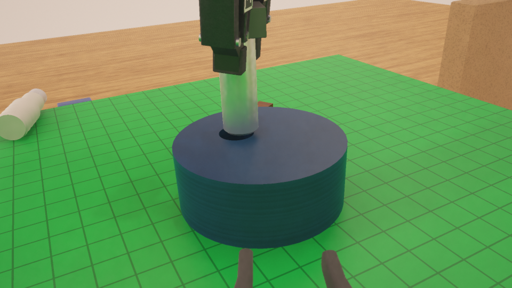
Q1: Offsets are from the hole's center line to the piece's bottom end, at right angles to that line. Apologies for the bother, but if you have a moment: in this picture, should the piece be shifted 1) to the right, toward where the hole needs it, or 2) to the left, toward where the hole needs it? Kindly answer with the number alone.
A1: 2
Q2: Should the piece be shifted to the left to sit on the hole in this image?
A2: Yes
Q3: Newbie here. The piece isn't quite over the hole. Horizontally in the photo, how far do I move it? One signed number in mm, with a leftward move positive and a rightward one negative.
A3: +3 mm
